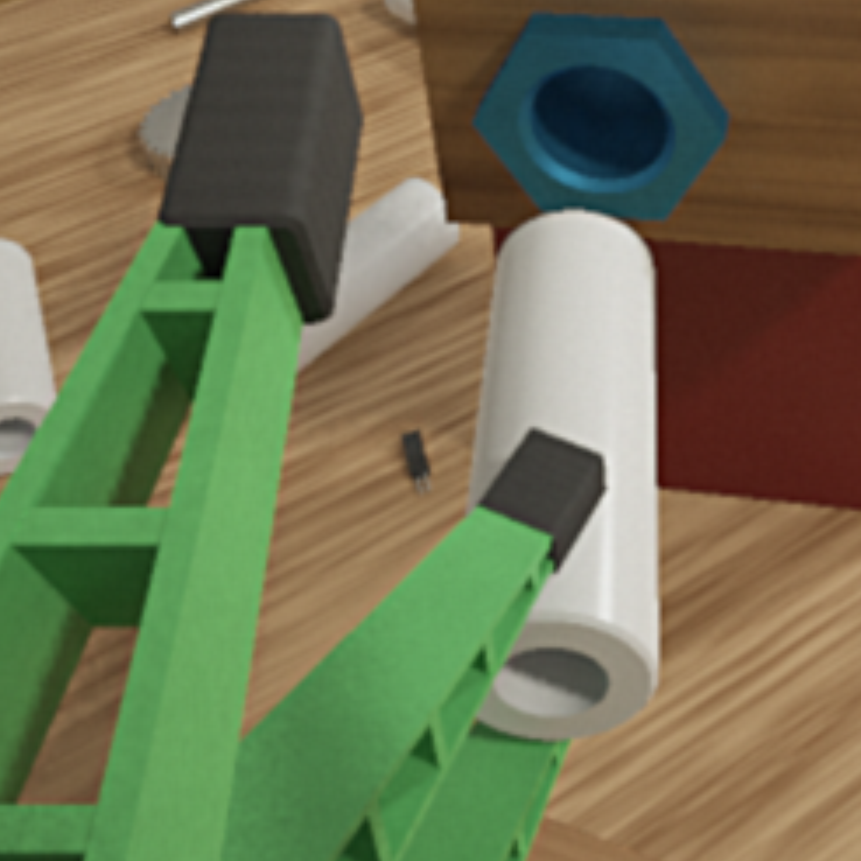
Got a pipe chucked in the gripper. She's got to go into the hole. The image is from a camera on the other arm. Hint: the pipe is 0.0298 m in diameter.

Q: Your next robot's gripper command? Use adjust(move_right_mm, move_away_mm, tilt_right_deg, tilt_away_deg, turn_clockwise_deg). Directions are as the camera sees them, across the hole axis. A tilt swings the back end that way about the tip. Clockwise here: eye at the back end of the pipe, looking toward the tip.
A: adjust(-3.6, -5.4, -9, 3, 0)
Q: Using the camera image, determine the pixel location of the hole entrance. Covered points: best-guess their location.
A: [596, 130]
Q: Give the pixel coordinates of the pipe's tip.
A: [574, 271]
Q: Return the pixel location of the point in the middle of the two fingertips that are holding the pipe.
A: [578, 541]
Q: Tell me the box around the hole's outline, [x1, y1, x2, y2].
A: [527, 73, 666, 185]
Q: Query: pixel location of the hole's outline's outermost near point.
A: [612, 76]
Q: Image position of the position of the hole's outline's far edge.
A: [581, 182]
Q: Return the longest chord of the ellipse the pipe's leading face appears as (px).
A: 155 px
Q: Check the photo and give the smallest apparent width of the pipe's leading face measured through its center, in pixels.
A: 115 px
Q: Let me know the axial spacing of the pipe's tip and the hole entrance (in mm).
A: 36 mm
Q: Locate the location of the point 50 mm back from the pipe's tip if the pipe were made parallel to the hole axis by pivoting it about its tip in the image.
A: [513, 489]
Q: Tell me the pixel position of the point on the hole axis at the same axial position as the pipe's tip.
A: [562, 246]
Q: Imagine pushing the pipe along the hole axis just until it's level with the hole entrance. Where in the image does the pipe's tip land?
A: [607, 154]
